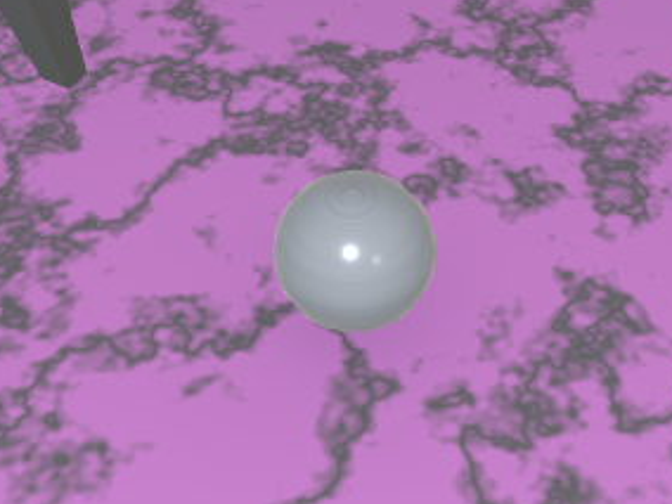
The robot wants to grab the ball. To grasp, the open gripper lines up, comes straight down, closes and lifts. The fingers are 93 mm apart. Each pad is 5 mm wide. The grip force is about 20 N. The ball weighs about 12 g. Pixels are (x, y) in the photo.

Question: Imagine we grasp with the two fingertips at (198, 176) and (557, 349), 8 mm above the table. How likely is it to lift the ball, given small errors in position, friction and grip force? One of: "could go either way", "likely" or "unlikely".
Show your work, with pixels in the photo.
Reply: Way in: clear.
The fingers overlap it by 25 mm from their tips.
Width at the pads: 32 mm
Once gripped, the pads press on it about 20° from head-on.
Weight: about 12 g
Center of mass: (355, 251), 6 mm horizontally from the middle of where it's gripped
The pads can hold that.
Answer: likely
